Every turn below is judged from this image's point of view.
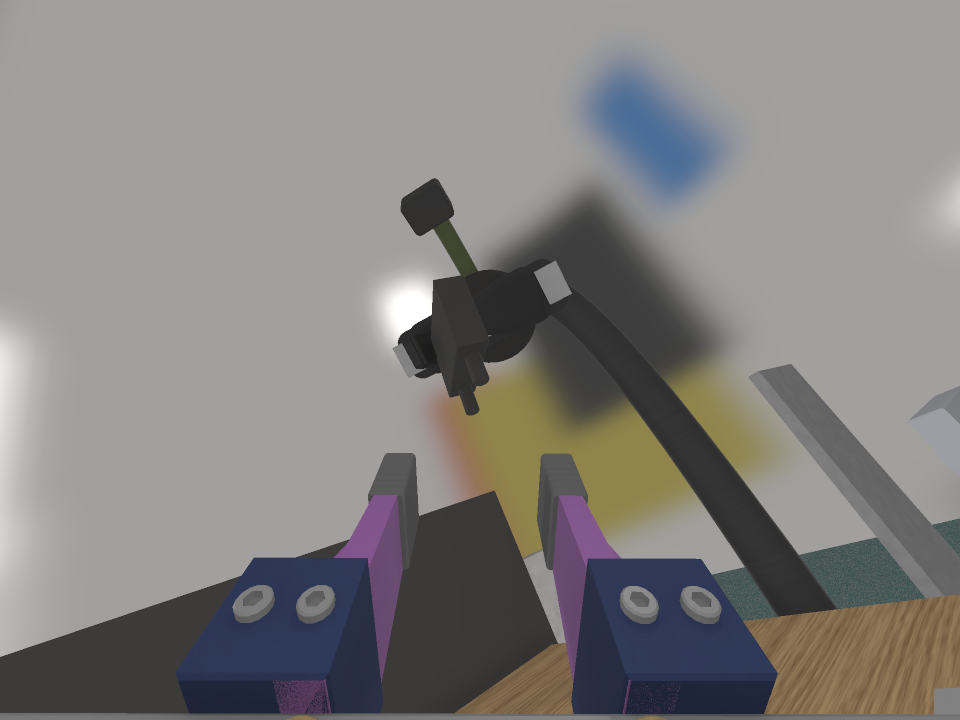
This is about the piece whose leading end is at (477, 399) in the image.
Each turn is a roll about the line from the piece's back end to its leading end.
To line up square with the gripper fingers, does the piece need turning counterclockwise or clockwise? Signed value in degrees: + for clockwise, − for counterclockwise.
-30

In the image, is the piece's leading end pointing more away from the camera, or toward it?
toward
